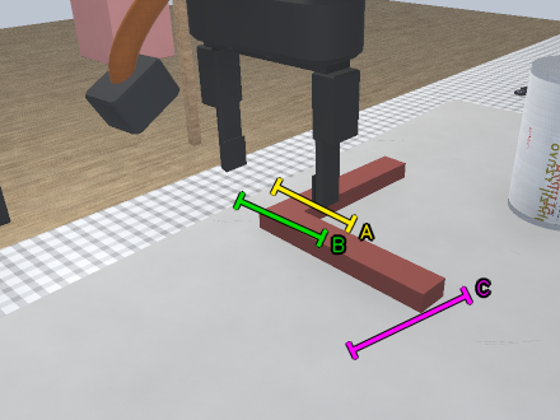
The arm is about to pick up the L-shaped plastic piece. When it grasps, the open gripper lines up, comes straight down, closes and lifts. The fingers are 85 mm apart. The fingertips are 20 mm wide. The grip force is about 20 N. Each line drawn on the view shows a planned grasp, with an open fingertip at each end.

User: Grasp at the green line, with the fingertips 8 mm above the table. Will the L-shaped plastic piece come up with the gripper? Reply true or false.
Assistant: false
